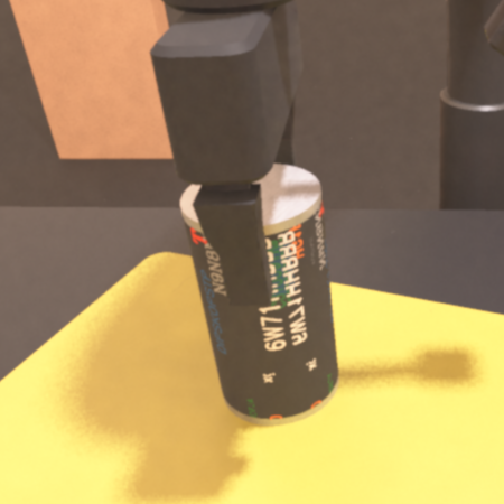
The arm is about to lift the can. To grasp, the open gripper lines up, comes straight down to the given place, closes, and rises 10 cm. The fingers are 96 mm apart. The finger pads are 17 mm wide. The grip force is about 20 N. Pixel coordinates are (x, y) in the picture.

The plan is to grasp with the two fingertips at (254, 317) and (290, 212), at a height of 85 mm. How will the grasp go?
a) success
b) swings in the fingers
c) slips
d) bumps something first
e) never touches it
a
